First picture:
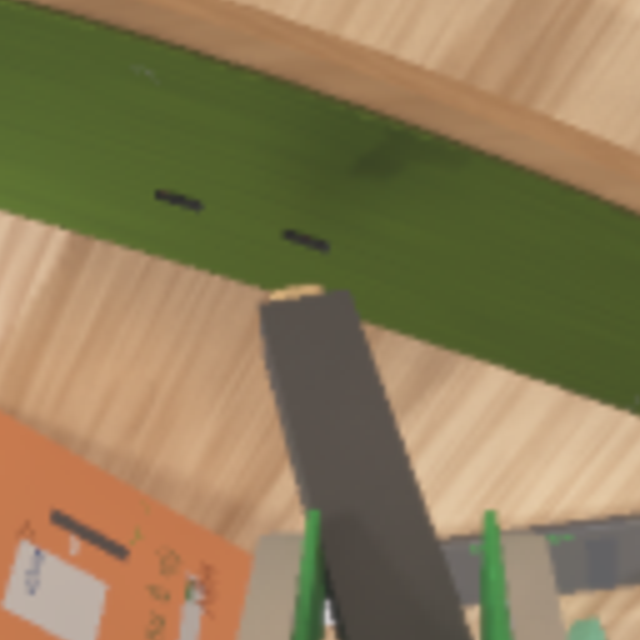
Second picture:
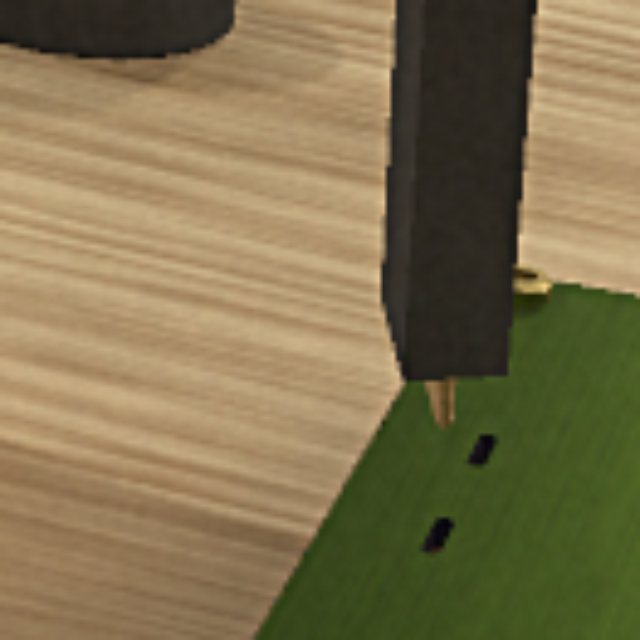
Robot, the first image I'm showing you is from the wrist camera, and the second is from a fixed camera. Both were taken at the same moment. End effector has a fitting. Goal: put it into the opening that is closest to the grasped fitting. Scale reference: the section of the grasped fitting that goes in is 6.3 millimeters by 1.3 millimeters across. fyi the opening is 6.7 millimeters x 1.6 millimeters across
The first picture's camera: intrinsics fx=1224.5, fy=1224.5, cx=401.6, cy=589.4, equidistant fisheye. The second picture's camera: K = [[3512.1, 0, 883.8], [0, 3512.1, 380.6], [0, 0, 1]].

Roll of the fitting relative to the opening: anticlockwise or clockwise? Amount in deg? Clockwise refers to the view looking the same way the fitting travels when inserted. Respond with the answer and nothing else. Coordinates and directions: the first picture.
23° anticlockwise

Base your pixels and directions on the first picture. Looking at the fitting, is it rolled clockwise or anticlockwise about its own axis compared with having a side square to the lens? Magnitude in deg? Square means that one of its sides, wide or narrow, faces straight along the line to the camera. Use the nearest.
Unclear from this view: probably between 31° clockwise and 3° clockwise. A closer look or another angle would help.

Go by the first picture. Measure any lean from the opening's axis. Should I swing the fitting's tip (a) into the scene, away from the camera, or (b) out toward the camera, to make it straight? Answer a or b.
a

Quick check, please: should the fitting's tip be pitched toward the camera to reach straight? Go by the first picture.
No

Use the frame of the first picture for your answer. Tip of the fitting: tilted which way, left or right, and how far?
13° to the left

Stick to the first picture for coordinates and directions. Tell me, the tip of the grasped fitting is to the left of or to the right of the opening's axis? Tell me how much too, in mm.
0.7 mm left
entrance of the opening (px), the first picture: (306, 241)
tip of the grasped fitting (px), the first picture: (295, 291)
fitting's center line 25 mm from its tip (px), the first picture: (336, 424)
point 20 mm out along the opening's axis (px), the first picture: (298, 323)
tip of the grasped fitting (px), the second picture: (439, 404)
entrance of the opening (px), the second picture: (438, 535)
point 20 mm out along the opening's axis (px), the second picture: (465, 305)
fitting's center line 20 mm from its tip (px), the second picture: (452, 194)
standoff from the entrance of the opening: 11.1 mm
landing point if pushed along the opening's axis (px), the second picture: (424, 530)
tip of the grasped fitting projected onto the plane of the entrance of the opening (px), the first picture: (300, 247)

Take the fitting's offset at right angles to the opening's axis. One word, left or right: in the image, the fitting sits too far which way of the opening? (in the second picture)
left

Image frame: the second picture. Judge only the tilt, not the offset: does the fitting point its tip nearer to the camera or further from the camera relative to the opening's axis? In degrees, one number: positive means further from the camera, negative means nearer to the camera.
14

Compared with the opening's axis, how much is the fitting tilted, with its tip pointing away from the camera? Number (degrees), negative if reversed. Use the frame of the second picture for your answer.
14
